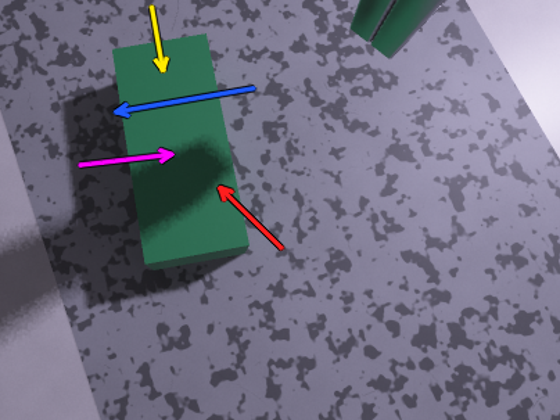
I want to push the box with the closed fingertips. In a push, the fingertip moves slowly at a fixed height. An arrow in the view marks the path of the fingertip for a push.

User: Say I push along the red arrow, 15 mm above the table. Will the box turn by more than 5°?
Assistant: Yes
